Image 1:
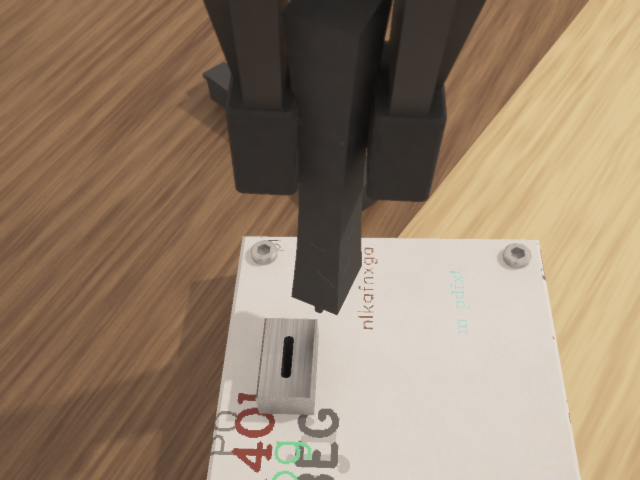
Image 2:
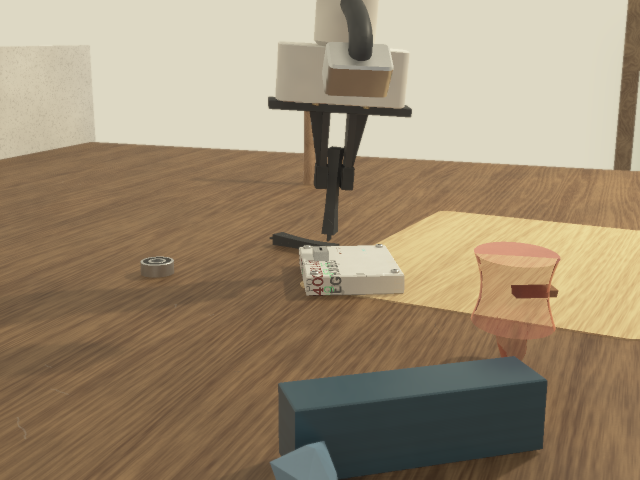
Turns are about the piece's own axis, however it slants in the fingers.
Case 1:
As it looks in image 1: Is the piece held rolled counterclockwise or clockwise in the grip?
Clockwise
